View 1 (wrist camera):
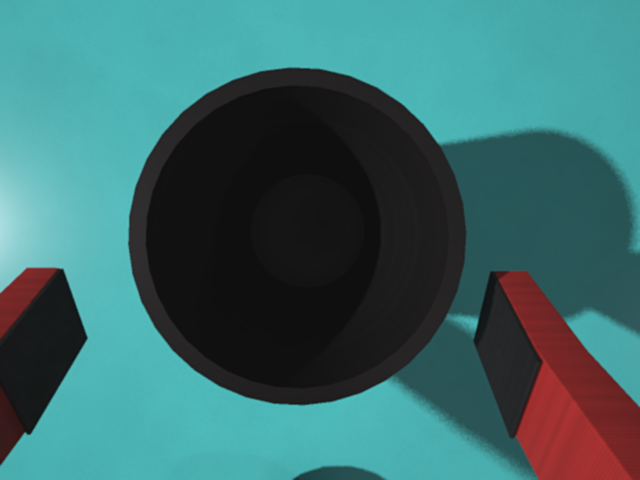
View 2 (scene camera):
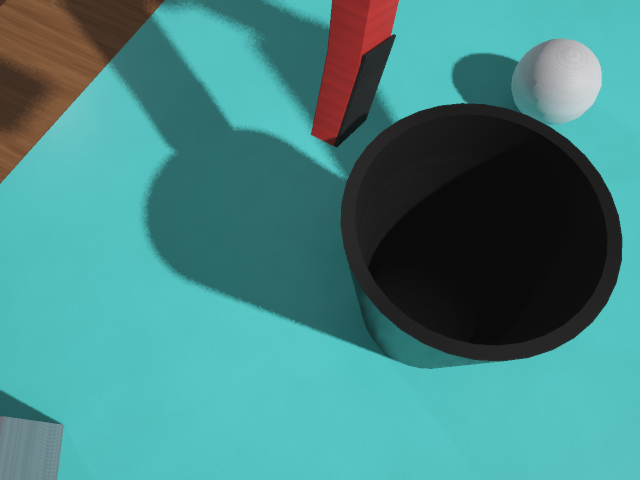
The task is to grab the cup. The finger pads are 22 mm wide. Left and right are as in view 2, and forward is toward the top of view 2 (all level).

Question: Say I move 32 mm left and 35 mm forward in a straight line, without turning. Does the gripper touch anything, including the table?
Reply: Yes.
